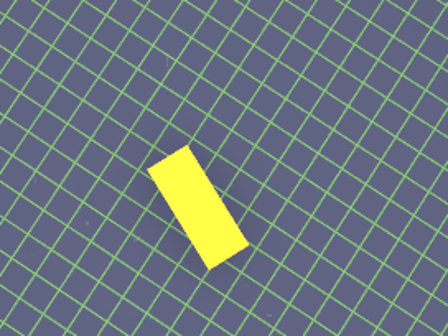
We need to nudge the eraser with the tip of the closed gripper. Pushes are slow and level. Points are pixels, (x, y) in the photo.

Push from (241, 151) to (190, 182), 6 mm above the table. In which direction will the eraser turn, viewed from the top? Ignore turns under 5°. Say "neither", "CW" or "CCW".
CCW
